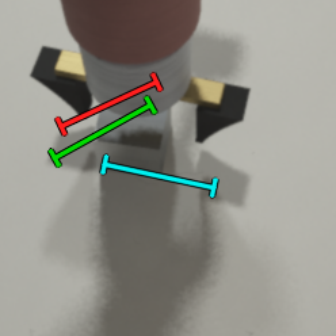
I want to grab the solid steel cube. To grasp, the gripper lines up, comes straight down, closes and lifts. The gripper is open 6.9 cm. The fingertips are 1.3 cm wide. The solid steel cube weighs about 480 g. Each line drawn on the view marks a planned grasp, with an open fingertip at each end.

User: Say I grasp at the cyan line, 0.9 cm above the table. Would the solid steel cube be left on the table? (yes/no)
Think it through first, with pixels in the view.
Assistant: Open fingertips: (104, 164) and (213, 187)
Way in: a finger hits the solid steel cube at (99, 141).
Answer: yes
